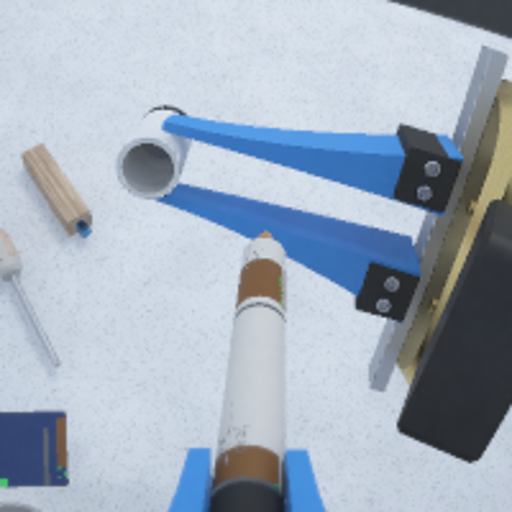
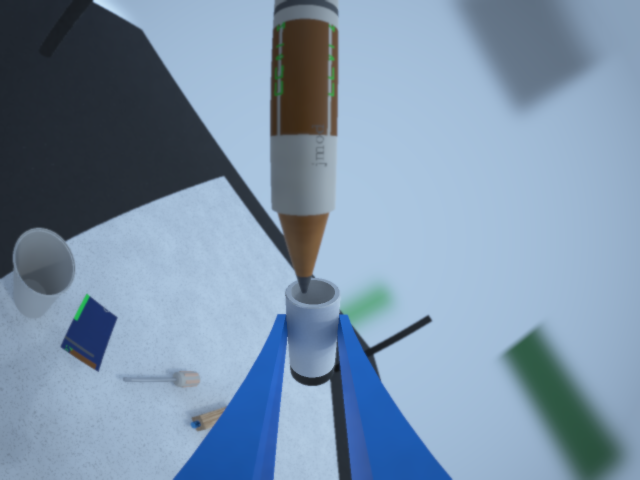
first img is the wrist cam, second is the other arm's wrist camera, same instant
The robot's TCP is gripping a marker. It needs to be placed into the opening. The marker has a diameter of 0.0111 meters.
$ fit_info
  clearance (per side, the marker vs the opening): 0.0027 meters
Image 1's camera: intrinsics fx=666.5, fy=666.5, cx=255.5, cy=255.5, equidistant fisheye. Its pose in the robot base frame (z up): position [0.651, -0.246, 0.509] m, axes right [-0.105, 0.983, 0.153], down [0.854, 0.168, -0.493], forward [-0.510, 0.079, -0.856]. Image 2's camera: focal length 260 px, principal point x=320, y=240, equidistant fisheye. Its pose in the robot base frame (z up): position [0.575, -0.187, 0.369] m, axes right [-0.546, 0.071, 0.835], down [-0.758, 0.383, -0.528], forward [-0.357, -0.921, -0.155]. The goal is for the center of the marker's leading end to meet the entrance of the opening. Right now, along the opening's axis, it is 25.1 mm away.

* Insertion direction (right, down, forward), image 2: [-0.02, 0.92, 0.38]
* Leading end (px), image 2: x=304, y=292
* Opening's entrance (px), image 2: x=312, y=291
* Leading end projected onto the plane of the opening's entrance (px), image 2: x=305, y=371
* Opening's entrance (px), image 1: x=148, y=168
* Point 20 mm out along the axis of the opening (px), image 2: x=313, y=241
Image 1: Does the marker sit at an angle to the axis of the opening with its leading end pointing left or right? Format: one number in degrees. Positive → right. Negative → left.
2
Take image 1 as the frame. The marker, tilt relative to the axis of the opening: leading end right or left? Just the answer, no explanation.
Right
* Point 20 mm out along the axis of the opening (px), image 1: x=137, y=190
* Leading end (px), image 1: x=265, y=231
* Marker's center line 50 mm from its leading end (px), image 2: x=305, y=23
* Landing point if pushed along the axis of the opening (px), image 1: x=264, y=200
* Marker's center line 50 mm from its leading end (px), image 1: x=259, y=323
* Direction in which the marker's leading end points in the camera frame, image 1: [0.04, -0.42, 0.91]
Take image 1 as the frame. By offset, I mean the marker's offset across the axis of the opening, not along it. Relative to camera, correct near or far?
Near
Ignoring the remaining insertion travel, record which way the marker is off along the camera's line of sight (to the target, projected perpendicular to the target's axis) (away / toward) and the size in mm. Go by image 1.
Away, 2.3 mm
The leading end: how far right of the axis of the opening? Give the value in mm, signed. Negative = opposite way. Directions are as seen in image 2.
-2.2
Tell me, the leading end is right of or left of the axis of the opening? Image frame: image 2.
Left
